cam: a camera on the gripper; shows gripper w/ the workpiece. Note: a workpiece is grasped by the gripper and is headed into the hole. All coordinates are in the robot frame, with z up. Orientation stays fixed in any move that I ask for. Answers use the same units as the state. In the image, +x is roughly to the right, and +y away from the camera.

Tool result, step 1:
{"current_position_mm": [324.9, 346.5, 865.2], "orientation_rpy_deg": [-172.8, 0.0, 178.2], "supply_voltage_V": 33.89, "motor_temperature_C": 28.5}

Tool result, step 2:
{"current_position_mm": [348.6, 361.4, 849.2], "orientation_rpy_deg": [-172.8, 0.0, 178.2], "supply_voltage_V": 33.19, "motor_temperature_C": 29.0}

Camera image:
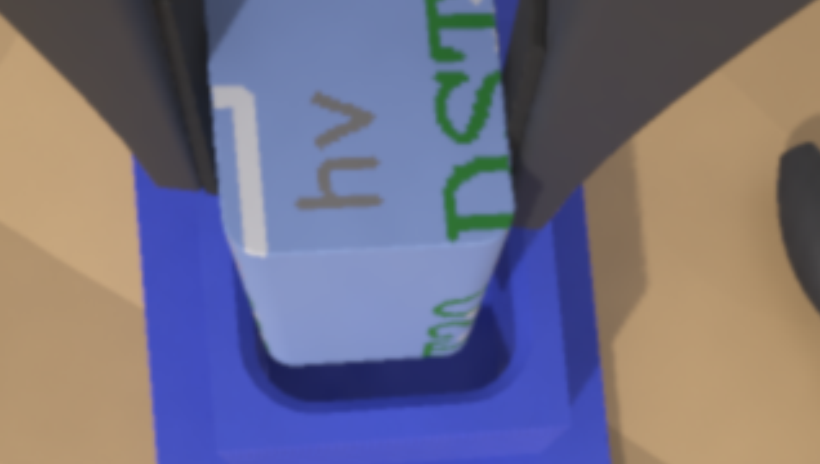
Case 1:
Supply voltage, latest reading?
33.19 V

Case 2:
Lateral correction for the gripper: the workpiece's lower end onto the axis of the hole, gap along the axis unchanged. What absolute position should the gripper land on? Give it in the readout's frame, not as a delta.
[351.1, 361.6, 849.2]
